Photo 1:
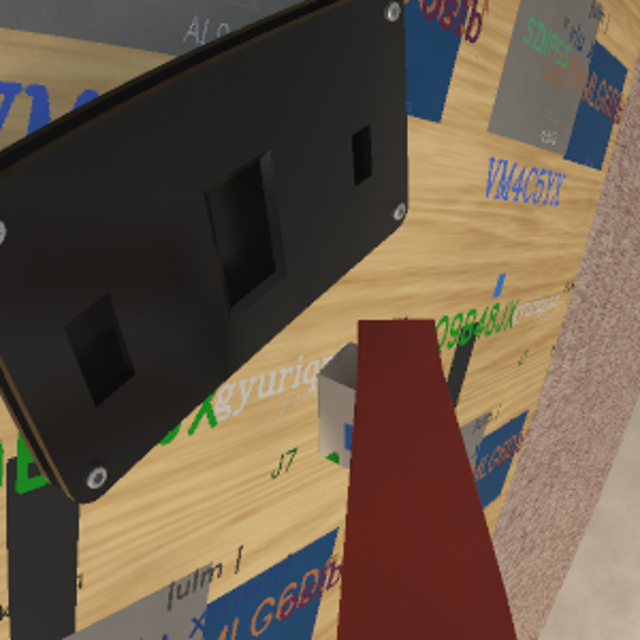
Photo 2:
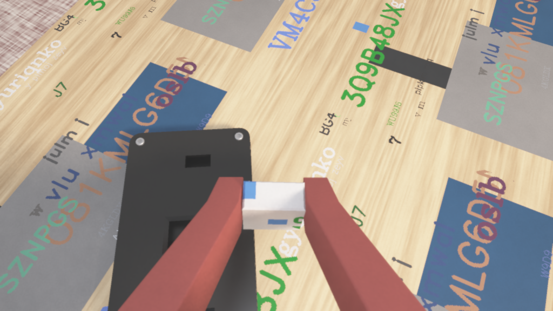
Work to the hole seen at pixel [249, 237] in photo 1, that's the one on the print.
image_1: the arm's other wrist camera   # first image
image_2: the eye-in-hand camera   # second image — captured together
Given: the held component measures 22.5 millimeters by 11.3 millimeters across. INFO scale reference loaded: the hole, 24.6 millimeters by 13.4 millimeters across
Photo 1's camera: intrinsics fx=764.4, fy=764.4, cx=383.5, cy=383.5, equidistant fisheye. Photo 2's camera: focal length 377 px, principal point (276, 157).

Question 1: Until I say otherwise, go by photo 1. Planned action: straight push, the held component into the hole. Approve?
Not yet. Swing the held component's back end 3.8° closer to the camera, pivoting on its leading end. Turn it 3.9° counterclockwise, as seen from its back end. Move the held component 22.3 mm up in the image and 25.3 mm closer to the camera. Then push it straight in.
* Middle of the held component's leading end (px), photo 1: (332, 398)
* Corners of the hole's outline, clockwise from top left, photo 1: (212, 195), (264, 161), (280, 272), (235, 309)
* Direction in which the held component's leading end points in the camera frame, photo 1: [-0.86, -0.37, 0.36]
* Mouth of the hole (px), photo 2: (195, 233)
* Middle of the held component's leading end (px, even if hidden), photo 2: (271, 217)
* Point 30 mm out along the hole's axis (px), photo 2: (181, 210)
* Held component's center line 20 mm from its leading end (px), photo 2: (274, 196)
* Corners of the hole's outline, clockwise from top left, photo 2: (168, 220), (223, 217), (223, 246), (166, 250)
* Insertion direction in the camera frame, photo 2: [-0.01, 0.46, 0.89]
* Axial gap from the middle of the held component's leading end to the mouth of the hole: 15.3 mm
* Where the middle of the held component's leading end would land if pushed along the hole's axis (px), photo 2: (271, 228)
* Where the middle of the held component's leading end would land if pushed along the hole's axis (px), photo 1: (273, 371)
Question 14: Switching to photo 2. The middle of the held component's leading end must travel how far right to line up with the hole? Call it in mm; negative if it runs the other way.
-32.5
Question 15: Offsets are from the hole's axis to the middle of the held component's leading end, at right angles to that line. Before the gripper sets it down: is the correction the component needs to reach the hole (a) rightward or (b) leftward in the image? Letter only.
b
